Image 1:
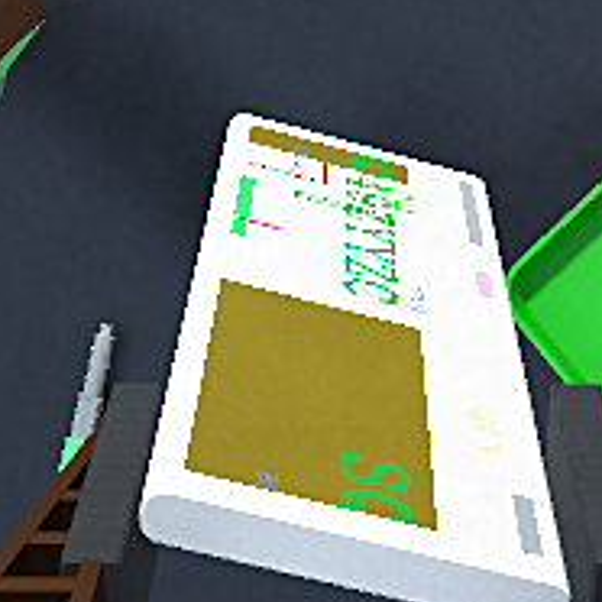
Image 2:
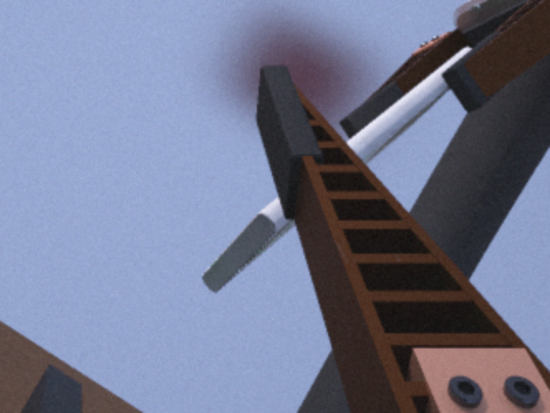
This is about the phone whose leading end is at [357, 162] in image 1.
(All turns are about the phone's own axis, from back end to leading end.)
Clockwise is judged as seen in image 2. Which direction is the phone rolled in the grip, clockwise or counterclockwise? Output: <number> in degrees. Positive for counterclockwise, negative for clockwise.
16
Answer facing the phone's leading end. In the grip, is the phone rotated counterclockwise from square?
yes
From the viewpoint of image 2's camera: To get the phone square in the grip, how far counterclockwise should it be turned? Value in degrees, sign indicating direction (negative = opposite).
-16
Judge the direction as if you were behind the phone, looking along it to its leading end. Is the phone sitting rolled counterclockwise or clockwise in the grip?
clockwise
